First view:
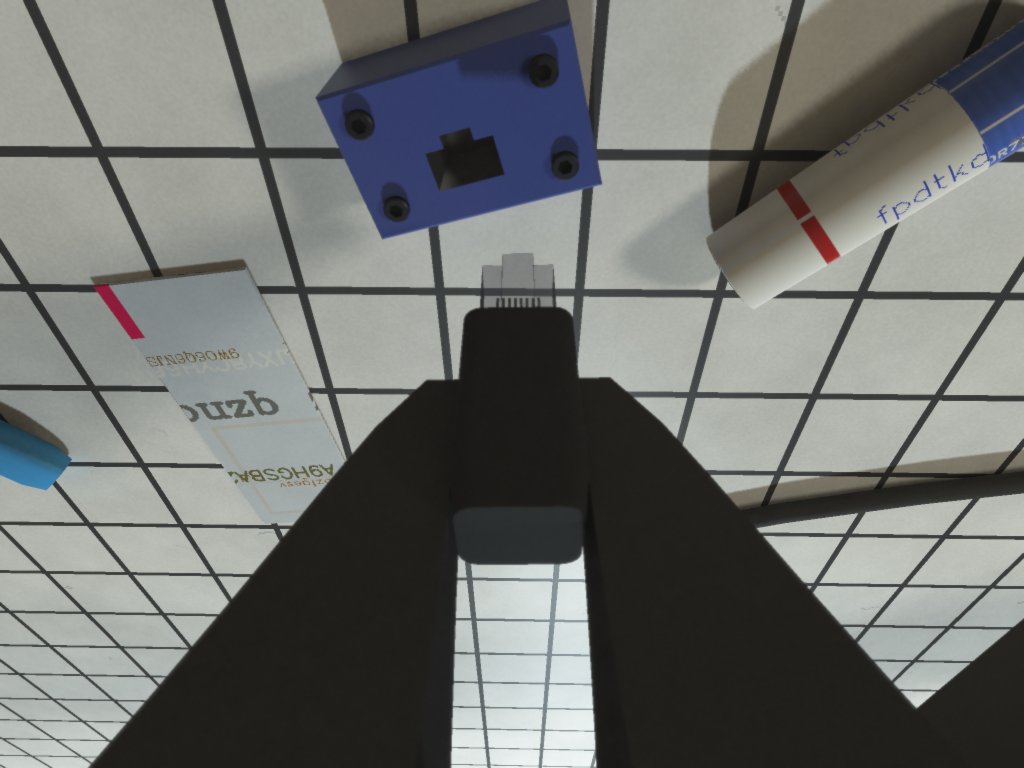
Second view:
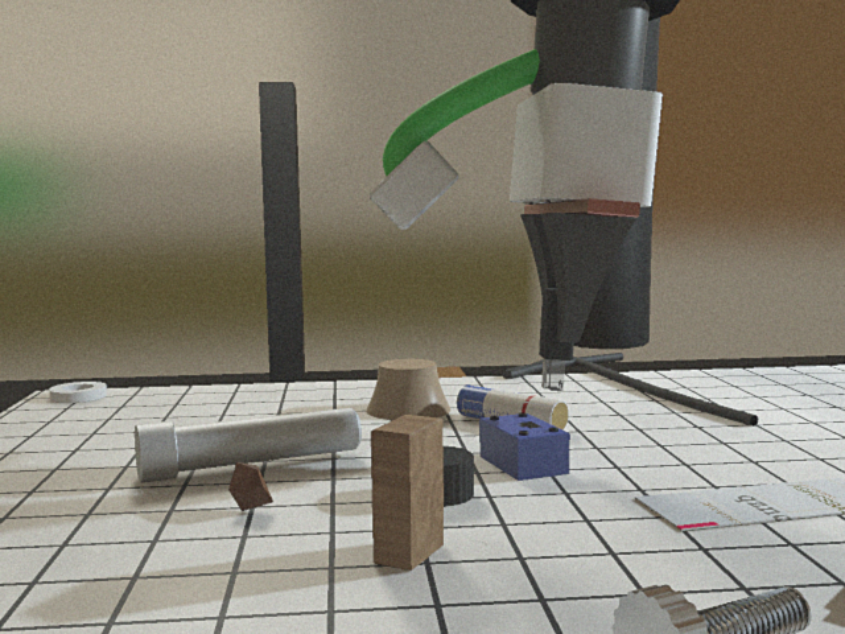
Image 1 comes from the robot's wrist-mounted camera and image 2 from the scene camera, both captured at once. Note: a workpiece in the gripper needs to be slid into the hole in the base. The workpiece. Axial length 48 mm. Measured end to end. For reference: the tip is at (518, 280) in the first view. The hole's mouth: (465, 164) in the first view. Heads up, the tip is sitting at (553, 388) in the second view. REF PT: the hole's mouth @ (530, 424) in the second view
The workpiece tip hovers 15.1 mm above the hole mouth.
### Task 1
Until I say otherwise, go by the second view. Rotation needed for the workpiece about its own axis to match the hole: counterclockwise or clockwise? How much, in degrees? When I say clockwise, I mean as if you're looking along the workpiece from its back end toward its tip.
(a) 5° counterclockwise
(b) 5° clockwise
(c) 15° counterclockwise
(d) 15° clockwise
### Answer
c

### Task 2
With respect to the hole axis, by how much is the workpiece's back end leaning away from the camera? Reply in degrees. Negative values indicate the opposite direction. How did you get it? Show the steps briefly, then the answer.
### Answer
If it were straight, the workpiece would be seen about 78° from end-on
It's seen about 80° from end-on
Its back end leans 80 - 78 = 2° farther from the camera, so its tip points closer to the camera
So: 2

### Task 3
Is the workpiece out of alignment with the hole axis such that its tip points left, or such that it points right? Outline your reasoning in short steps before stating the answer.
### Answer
Tip at (553, 388)
20 mm back along its center line: (556, 347)
If it were straight, that would be at (554, 347)
The difference has a component of 2.2 px right
At about 2.11 px/mm, that's 2.2 / 2.11 = 1.0 mm
Its back end leans asin(1.0 / 20) = 3° that way, so its tip points left
So: Left

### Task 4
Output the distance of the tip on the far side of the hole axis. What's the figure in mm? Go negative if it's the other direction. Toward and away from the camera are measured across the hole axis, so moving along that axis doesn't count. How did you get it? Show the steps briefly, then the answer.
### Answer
The second view: tip at (553, 388), hole at (530, 424)
The first view: tip at (518, 280), hole at (465, 164)
Let g be the gap along the axis, d the offset away from the second view's camera, and s the offset to the right in the second view
s ≈ 11.0 mm
In the second view it looks 17.6 mm out along the axis: 0.97 g + 0.25 d = 17.6
In the first view it looks 12.2 mm across the axis (right is positive): 1.0 d + 0.01 s = 12.2
Solving: g = 15.0 mm, d = 12.1 mm
So: 12.1

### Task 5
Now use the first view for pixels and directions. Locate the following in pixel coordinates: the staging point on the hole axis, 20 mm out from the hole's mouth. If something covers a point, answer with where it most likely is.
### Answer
(454, 220)

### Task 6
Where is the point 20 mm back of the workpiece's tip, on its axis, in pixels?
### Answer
(518, 364)

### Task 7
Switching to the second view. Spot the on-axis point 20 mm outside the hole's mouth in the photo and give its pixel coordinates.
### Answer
(530, 383)

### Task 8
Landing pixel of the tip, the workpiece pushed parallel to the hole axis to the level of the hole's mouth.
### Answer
(553, 419)

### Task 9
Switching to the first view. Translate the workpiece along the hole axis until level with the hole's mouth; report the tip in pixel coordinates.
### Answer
(519, 235)

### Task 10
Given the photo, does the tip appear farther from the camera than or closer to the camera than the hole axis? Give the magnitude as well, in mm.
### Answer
12.3 mm farther
